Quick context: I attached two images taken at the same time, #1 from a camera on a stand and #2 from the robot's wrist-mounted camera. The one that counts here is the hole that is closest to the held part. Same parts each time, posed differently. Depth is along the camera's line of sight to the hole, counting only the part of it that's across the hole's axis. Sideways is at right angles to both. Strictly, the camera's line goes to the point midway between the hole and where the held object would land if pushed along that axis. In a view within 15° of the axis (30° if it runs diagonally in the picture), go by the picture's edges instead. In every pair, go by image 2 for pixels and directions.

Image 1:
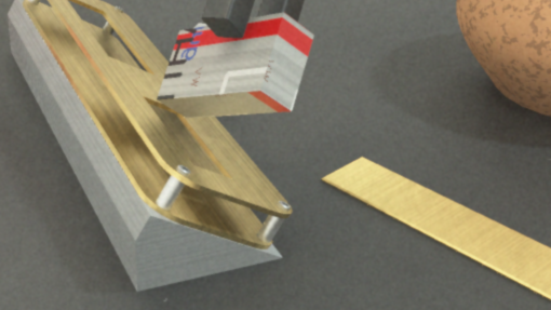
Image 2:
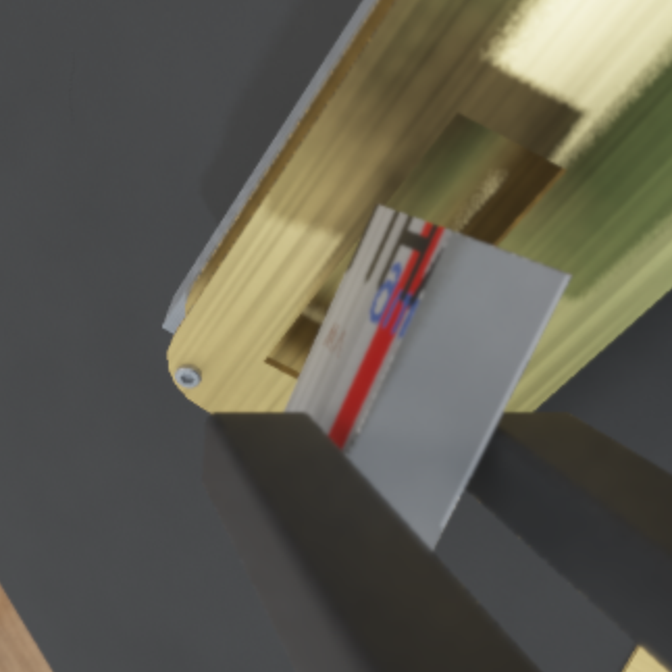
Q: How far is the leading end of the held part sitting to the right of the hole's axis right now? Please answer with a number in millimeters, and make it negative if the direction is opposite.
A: -3.4
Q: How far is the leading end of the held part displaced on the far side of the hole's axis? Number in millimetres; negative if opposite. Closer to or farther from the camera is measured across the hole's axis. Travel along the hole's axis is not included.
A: 8.1
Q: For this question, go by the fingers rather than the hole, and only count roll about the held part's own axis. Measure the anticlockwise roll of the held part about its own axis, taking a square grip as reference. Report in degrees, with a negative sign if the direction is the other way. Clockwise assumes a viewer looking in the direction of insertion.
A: -19

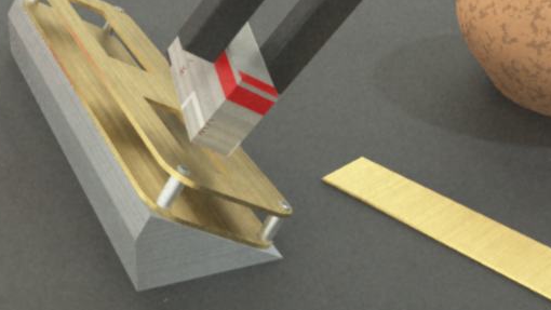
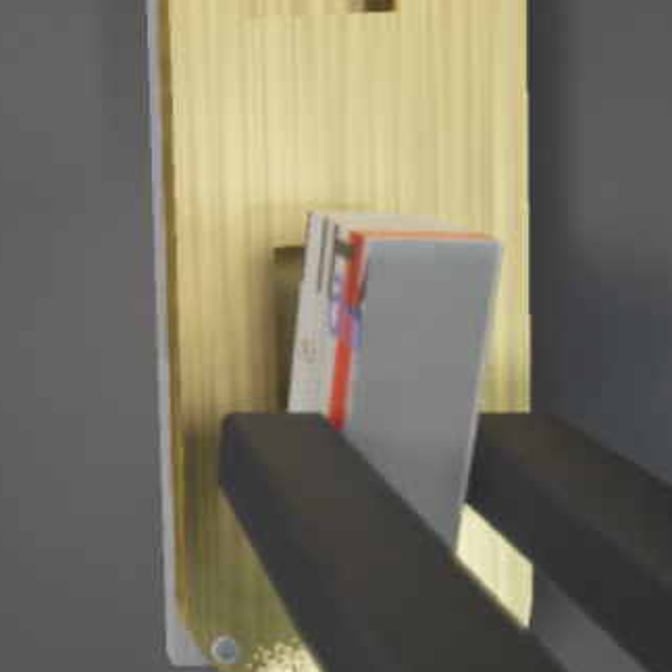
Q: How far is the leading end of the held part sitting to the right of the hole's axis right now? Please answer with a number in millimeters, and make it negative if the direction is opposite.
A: -1.2
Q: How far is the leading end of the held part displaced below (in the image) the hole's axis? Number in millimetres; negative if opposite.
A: -3.4
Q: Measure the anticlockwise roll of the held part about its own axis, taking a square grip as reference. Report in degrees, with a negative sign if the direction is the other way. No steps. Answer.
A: -1

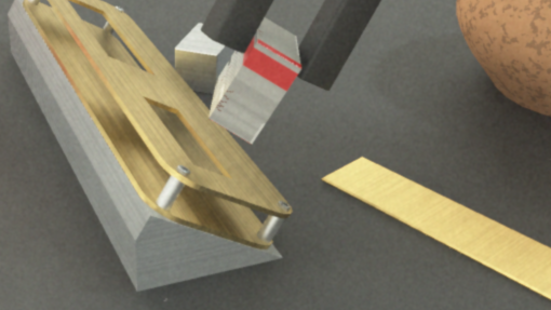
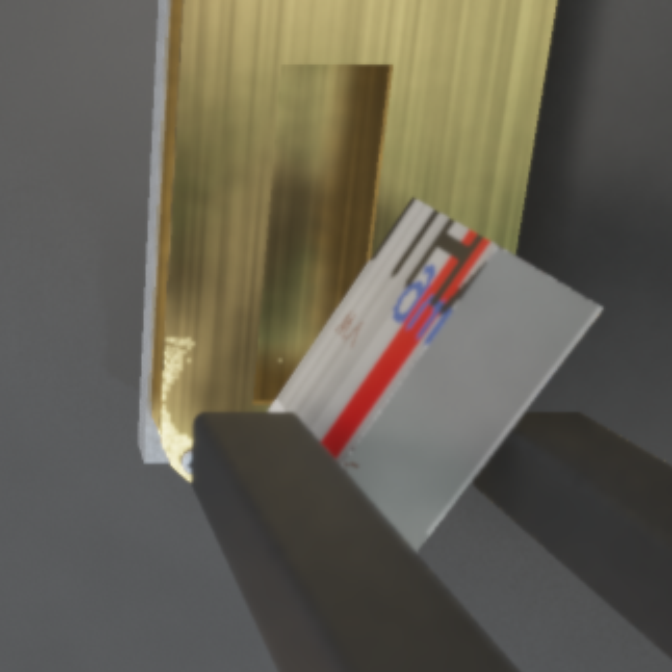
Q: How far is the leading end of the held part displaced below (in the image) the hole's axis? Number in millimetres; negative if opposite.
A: 15.1
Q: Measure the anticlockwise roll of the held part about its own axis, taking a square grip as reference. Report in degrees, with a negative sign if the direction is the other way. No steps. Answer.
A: -28

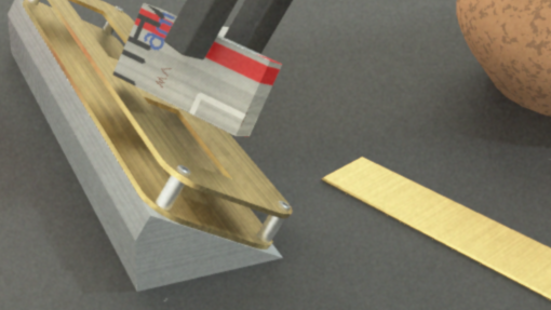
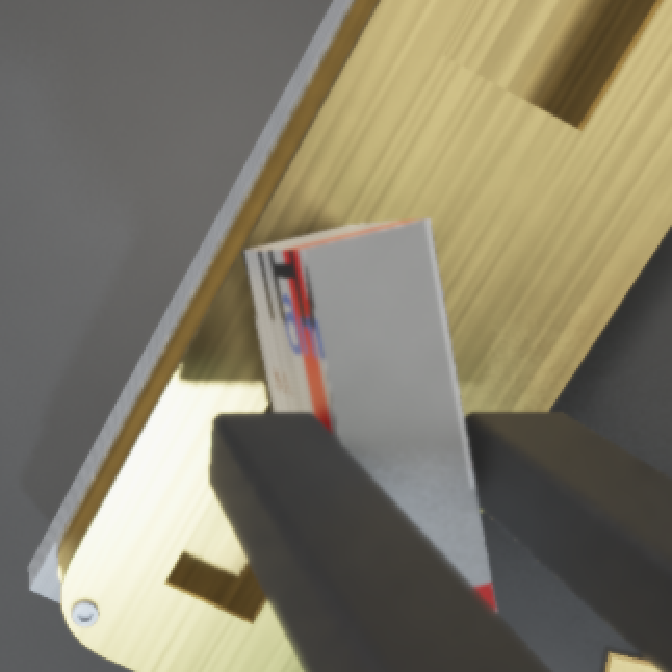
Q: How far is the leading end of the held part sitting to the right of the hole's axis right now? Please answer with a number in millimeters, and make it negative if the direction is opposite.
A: 2.9
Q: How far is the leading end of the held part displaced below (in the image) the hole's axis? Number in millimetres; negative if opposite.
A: -9.5
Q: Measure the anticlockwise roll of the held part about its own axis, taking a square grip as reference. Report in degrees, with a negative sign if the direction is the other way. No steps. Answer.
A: 13

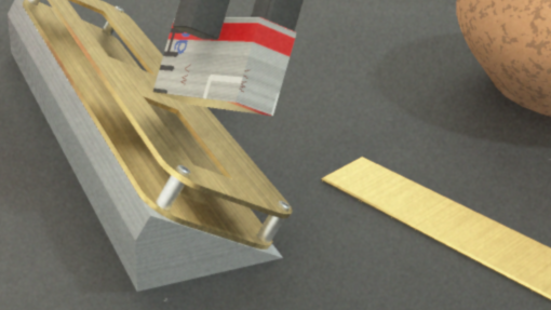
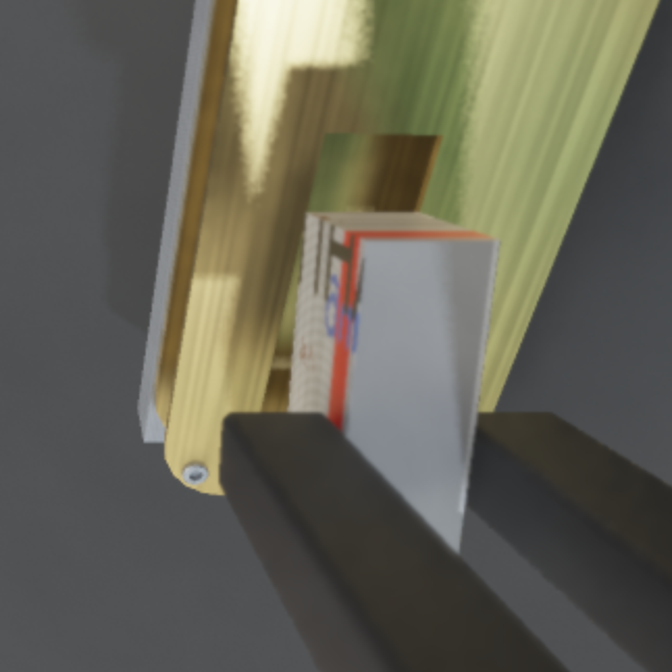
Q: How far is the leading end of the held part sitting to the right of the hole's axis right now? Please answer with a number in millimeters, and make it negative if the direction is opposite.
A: -4.7
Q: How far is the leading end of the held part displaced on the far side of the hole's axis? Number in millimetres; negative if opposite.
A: 4.1
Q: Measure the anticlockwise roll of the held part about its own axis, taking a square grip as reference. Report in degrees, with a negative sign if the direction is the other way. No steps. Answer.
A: 0
